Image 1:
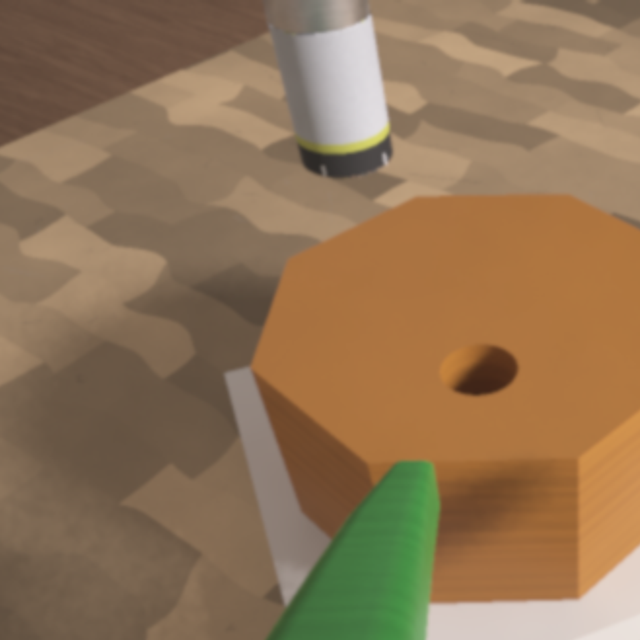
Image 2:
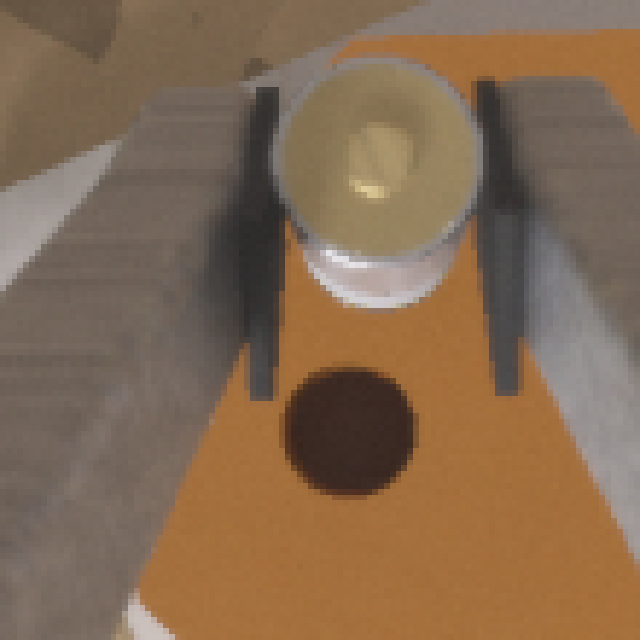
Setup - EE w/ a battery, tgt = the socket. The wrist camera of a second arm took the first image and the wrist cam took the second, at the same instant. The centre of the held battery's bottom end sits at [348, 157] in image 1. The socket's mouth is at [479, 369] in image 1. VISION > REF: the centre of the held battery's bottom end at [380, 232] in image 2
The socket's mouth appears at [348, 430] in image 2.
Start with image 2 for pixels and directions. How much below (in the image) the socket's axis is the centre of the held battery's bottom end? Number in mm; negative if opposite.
-18
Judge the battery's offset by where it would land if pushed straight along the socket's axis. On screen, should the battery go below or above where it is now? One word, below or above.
below
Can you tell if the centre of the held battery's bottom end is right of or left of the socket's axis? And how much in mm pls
Right, 4 mm
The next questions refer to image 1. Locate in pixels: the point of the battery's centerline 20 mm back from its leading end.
[321, 26]
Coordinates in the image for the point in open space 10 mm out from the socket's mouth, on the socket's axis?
[474, 327]
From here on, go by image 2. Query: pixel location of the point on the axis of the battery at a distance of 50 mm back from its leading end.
[378, 159]
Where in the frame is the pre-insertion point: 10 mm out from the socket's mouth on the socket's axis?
[346, 430]
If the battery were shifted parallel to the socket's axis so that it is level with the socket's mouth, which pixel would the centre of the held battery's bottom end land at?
[383, 268]
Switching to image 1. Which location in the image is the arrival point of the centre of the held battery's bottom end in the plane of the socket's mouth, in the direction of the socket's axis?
[388, 356]
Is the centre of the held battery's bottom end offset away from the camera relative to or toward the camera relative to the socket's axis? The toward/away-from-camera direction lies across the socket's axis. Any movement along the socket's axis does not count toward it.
Away
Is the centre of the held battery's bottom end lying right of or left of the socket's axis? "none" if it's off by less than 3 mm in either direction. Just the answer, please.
Left
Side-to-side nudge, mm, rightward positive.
17 mm
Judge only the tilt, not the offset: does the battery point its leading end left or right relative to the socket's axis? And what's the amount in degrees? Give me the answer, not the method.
Left, 0.1 degrees
